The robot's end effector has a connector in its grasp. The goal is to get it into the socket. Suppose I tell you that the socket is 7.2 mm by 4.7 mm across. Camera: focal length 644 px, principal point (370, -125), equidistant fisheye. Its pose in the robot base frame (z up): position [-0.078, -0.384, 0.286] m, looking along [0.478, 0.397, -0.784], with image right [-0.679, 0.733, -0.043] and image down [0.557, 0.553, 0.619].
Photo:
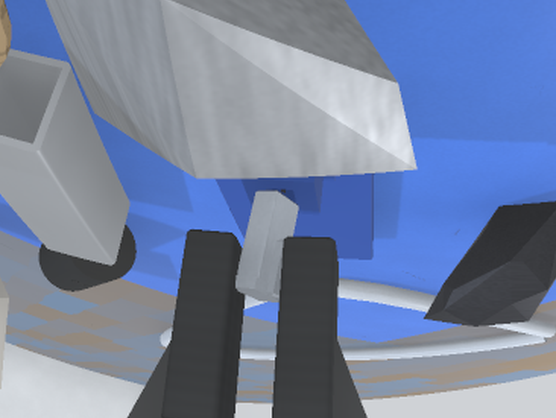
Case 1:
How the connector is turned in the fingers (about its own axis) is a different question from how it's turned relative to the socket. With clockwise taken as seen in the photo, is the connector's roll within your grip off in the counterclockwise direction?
Yes
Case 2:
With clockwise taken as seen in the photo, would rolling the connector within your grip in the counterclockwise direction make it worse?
Yes
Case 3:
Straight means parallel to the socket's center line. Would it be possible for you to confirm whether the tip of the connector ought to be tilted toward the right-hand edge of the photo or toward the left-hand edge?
It ought to be tilted toward the left-hand edge.
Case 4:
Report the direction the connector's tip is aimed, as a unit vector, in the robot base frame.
[-0.08, 0.03, -1.00]
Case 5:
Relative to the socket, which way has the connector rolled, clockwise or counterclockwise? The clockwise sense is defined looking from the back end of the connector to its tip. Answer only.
counterclockwise
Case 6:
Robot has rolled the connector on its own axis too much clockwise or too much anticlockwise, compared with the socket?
anticlockwise
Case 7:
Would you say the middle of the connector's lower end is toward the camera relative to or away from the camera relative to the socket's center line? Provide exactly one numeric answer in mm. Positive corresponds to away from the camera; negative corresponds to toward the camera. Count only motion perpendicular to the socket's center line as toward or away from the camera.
-3.0
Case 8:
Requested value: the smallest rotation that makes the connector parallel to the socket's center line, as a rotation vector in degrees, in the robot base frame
[-2, -5, 0]
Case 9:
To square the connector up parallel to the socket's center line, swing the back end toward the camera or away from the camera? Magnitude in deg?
toward, 3°
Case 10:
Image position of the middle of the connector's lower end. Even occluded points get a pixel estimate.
(277, 198)
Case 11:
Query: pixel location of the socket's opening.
(281, 197)
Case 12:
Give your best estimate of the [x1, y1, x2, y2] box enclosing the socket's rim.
[265, 187, 297, 206]
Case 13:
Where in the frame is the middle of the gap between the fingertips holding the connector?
(265, 248)
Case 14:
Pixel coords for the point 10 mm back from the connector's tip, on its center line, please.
(266, 252)
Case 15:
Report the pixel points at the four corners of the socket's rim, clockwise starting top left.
(265, 187), (293, 190), (297, 206), (270, 203)
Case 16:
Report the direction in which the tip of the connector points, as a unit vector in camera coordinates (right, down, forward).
[0.12, -0.64, 0.76]
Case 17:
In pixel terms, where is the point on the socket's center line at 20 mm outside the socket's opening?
(267, 306)
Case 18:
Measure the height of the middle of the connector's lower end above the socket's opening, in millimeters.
1.5 mm
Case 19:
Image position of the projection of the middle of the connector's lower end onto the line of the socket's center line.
(280, 204)
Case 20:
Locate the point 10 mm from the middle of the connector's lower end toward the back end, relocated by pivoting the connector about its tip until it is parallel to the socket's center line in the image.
(270, 252)
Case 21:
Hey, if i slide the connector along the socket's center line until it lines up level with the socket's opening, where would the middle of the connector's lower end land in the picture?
(278, 190)
